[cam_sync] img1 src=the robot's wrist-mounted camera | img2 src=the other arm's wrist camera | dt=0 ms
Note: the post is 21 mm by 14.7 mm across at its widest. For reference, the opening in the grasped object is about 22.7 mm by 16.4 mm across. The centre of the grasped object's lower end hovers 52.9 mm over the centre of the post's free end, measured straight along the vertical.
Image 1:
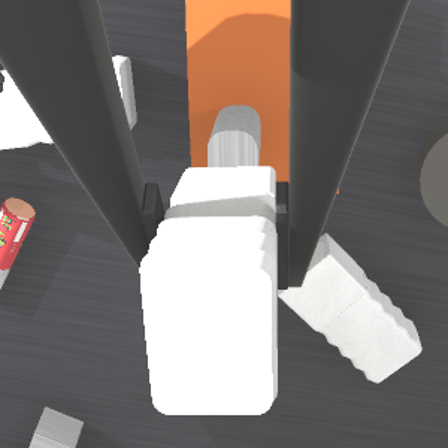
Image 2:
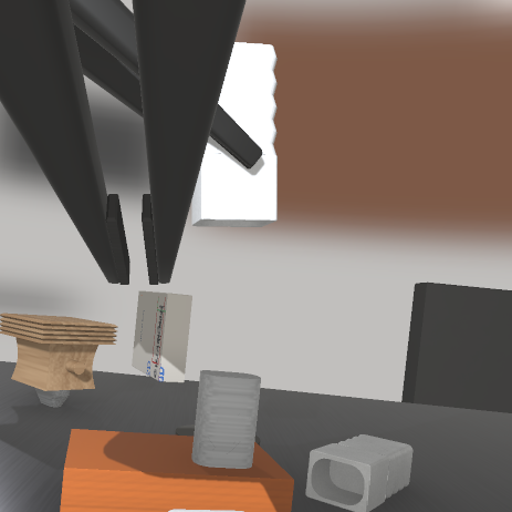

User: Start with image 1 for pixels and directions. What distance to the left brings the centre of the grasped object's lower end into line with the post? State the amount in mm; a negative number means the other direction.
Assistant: 2

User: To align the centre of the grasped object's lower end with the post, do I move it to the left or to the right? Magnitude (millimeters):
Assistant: 2 mm left

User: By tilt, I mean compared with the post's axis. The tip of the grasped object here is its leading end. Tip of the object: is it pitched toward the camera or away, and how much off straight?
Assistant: Away, 5.8°

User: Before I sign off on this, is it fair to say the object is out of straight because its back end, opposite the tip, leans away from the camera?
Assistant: No

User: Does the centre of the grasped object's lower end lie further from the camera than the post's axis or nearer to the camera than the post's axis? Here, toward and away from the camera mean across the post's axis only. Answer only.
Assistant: Nearer

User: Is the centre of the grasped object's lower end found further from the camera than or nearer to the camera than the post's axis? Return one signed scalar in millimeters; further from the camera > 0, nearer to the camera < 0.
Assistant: -4

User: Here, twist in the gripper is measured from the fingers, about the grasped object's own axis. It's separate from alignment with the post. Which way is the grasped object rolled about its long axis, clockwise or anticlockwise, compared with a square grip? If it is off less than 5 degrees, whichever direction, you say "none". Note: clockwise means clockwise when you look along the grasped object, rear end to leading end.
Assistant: none
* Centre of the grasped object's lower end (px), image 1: [231, 223]
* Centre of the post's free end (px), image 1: [232, 164]
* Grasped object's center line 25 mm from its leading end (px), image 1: [223, 263]
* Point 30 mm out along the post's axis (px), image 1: [225, 201]
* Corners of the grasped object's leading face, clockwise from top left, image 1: [183, 167], [275, 166], [276, 277], [189, 278]
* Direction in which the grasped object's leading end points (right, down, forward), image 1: [-0.01, -0.44, 0.90]
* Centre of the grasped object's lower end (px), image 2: [233, 223]
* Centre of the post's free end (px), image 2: [230, 374]
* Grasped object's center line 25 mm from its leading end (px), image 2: [233, 151]
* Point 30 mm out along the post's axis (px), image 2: [239, 289]
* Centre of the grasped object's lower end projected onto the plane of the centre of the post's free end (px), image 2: [218, 372]
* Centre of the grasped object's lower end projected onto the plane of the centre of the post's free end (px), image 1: [242, 152]
